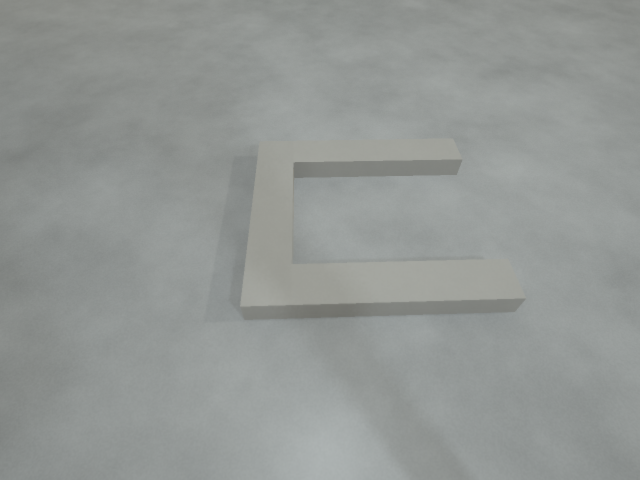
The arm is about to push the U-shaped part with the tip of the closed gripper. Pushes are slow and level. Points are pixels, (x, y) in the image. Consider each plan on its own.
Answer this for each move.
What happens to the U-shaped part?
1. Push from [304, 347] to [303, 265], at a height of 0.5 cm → It slides, and turns clockwise by about 10° (seen from above).
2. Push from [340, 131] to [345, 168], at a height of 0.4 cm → It slides along with almost no turn.
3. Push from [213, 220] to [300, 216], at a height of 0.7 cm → It slides along with almost no turn.
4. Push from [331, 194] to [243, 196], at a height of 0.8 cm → It slides, and turns counterclockwise by about 10° (seen from above).
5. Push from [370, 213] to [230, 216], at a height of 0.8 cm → It slides along with almost no turn.
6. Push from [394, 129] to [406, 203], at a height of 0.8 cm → It slides, and turns clockwise by about 25° (seen from above).
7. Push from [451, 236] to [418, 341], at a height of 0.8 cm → It slides, and turns clockwise by about 30° (seen from above).
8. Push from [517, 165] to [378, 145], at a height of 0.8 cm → It slides, and turns counterclockwise by about 25° (seen from above).
